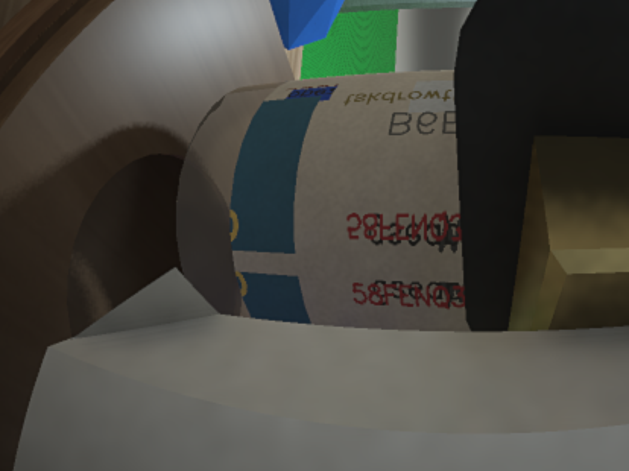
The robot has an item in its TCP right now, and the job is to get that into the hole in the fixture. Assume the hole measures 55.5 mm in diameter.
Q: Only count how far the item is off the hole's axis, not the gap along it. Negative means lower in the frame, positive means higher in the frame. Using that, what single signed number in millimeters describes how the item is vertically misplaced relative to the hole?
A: +17.0 mm

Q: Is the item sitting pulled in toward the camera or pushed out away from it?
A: Pushed out away from the camera, 9.4 mm.

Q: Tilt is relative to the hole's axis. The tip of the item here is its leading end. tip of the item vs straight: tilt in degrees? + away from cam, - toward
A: +2.0°

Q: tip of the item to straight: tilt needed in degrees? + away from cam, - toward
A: -2.0°
